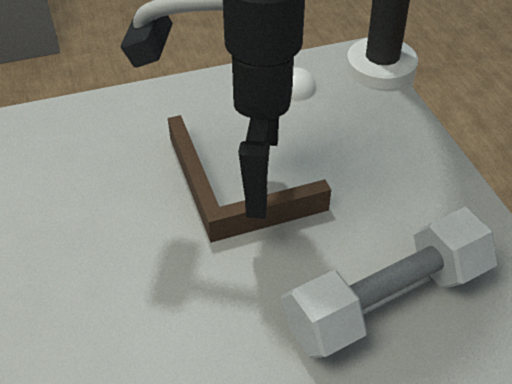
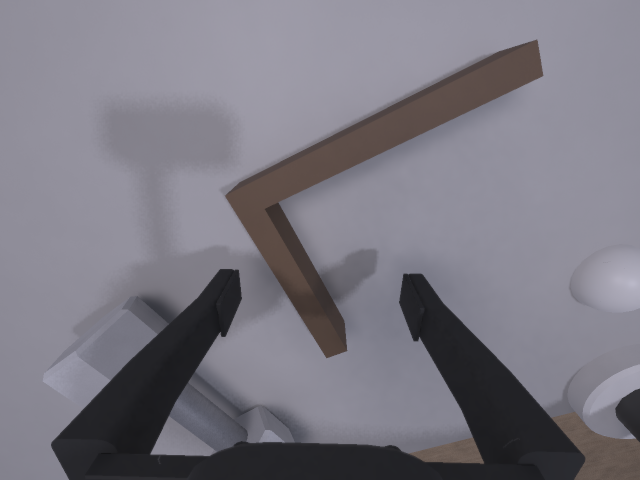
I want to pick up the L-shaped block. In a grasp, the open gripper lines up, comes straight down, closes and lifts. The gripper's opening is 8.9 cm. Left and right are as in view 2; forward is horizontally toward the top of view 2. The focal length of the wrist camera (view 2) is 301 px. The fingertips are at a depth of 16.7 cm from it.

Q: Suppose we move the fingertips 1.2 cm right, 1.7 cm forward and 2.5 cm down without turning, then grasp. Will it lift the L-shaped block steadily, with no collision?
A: No.

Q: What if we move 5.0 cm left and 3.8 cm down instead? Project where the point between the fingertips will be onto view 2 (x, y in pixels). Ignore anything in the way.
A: (247, 254)
